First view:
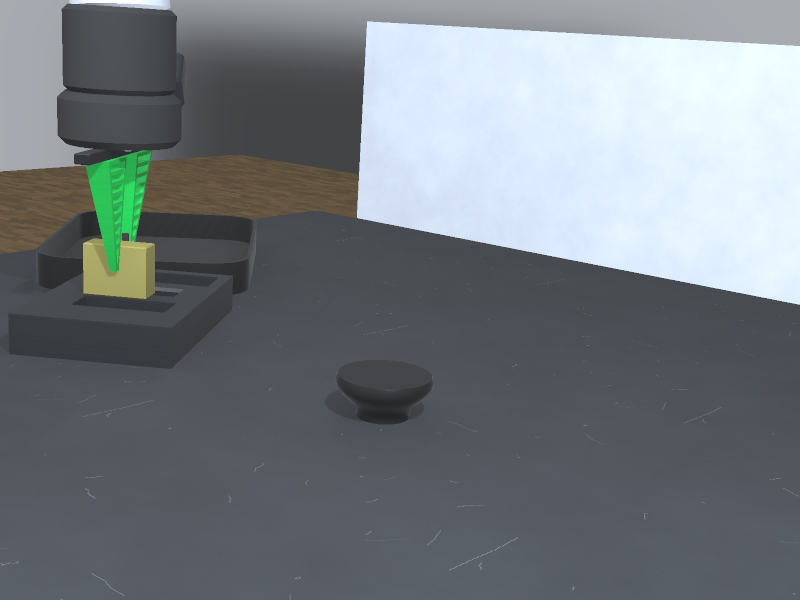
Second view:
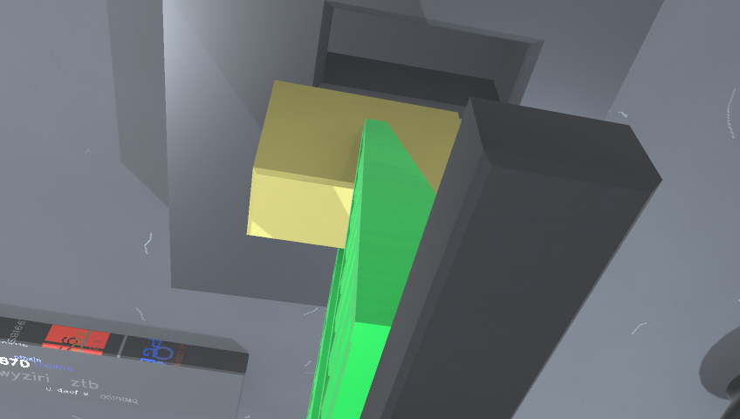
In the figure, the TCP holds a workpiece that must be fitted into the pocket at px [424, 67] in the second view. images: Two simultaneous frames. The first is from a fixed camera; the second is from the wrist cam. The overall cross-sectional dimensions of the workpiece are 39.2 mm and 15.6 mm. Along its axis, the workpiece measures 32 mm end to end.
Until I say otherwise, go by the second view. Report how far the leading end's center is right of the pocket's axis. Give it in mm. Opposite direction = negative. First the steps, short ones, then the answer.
Leading end at [361, 125], pocket at [424, 67]
Gap along the axis ≈ 0.2 mm
Pushed straight in, it lands at [361, 125]
Its miss has a component of 66.2 px left
Scale that way ≈ 4.72 px/mm
Offset = 66.2 / 4.72 = 14.0 mm
Answer: -14.0
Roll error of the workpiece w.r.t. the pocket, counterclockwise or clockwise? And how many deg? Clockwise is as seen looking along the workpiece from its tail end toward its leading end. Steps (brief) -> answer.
Across its leading end, its midline runs from [275, 110] to [444, 139]
Matched to the pocket, that would run from [275, 111] to [444, 138]
So it's rolled about 1° clockwise
Answer: 1 degree clockwise
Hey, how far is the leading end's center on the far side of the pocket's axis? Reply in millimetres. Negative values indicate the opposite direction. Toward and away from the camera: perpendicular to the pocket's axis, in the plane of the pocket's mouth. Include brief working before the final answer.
The second view: leading end at [361, 125], pocket at [424, 67]
The first view: leading end at [119, 294], pocket at [144, 290]
Let g be the gap along the axis, d the offset away from the second view's camera, and s the offset to the right in the second view
s ≈ -14.0 mm
In the second view it looks 9.9 mm out along the axis: 0.46 g + 0.88 d + 0.1 s = 9.9
In the first view it looks -2.7 mm out along the axis: 0.97 g - 0.24 d - 0.02 s = -2.7
Solving: g = 0.1 mm, d = 12.8 mm
Answer: 12.8
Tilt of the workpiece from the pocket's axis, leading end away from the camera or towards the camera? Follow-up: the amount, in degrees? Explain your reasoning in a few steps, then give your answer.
Leading end at [361, 125]
10 mm back along its center line: [360, 151]
If it were straight, that would be at [360, 151]
The difference has a component of 0.0 px towards the camera
At about 4.03 px/mm, that's 0.0 / 4.03 = 0.0 mm
Its tail end leans asin(0.0 / 10) = 0° that way
Answer: 0 degrees
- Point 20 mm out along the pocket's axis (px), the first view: [144, 258]
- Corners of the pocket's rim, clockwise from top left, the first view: [108, 290], [118, 284], [179, 289], [171, 295]
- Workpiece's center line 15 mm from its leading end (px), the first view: [119, 270]
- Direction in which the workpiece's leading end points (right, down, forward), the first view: [-0.06, 0.97, 0.24]
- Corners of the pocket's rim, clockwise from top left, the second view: [333, 11], [531, 47], [505, 117], [321, 87]
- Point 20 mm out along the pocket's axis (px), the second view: [432, 119]
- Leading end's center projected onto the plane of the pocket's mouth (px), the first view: [119, 294]
